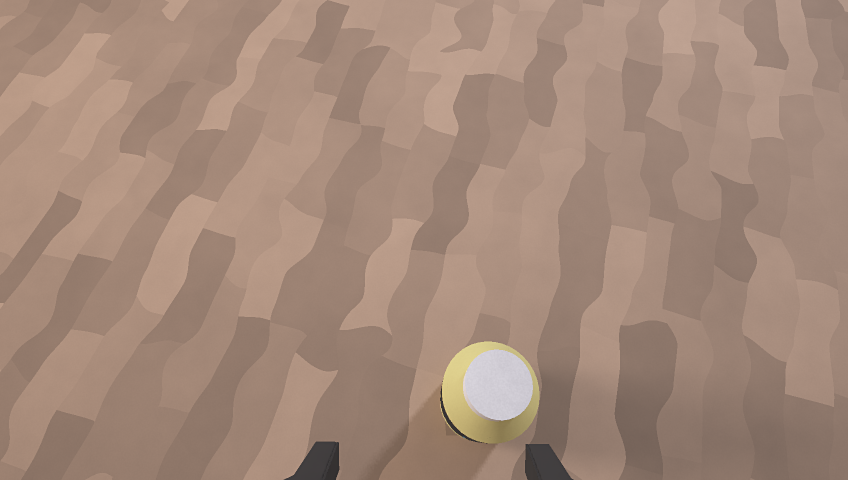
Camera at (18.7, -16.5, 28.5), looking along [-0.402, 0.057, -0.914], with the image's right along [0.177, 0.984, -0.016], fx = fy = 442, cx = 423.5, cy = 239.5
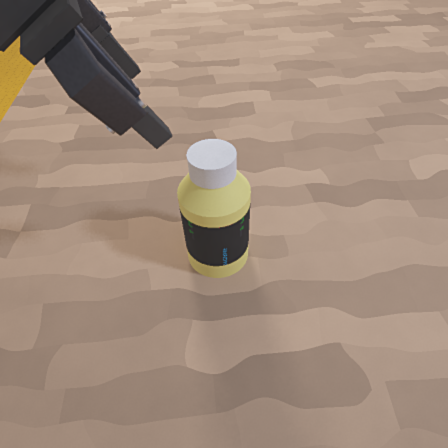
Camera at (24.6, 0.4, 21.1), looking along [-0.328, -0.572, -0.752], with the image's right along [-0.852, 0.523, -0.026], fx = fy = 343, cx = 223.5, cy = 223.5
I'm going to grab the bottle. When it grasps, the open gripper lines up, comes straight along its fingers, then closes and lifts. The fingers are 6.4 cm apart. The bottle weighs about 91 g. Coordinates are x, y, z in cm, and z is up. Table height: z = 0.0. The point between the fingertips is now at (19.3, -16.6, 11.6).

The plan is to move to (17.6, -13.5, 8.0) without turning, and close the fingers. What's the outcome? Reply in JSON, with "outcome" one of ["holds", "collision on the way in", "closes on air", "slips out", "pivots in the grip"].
{"outcome": "holds"}
